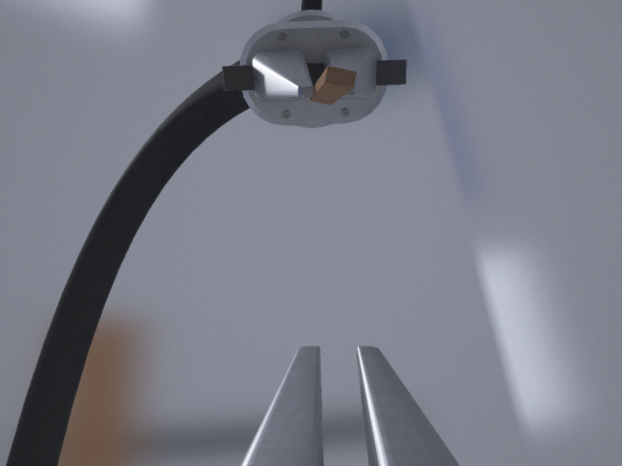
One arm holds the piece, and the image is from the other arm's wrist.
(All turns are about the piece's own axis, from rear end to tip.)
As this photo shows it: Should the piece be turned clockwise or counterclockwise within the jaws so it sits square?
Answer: Counterclockwise

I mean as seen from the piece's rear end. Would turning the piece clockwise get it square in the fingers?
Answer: Yes

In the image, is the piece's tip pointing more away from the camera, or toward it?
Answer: Toward
